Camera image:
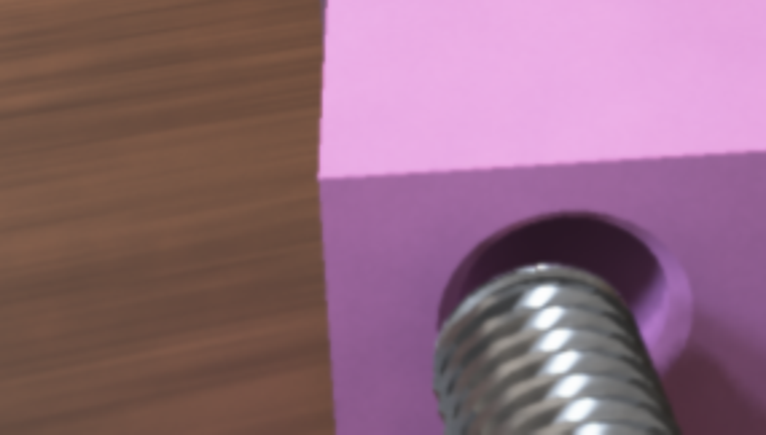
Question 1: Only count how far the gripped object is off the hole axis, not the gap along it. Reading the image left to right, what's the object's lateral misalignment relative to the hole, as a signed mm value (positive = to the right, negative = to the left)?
-3.4 mm

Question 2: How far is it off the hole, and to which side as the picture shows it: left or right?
3.4 mm to the left

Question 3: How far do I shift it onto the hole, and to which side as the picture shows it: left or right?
3.4 mm to the right

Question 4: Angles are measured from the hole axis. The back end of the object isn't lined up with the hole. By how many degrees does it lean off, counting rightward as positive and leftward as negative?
+8°

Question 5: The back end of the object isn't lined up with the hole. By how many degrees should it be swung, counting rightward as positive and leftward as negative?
-8°

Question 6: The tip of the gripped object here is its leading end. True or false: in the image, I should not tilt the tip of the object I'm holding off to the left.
True

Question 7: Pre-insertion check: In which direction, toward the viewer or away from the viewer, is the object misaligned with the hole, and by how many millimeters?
Toward the viewer, 0.8 mm
